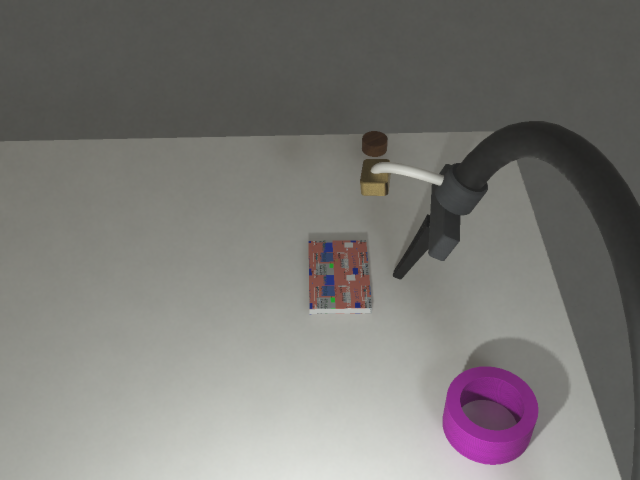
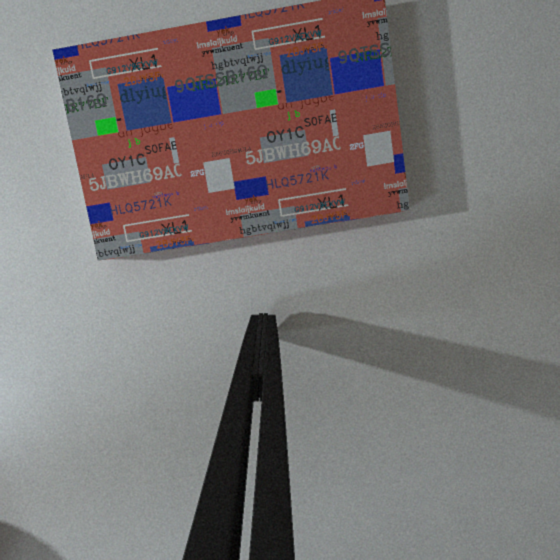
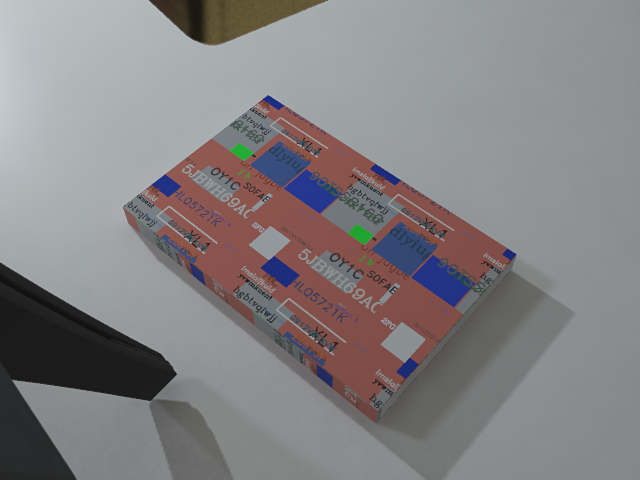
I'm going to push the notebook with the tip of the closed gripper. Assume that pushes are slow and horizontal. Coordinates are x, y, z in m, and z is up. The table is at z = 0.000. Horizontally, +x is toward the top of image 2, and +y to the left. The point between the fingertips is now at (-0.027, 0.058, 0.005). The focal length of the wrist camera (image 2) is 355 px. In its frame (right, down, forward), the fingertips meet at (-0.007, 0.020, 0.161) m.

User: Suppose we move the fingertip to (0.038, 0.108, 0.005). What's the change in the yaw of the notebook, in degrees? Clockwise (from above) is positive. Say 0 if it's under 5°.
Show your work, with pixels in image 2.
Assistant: The push goes from (263, 324) to (147, 178).
In image 2, it goes mostly up.
The center of mass is at (235, 135).
The push's line passes left of the center of mass.
Pushing up, left of the center of mass, turns it clockwise.
Answer: 26

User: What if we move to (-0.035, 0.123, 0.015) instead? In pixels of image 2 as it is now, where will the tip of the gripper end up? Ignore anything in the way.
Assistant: (113, 348)

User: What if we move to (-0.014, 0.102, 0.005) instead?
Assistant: (167, 296)
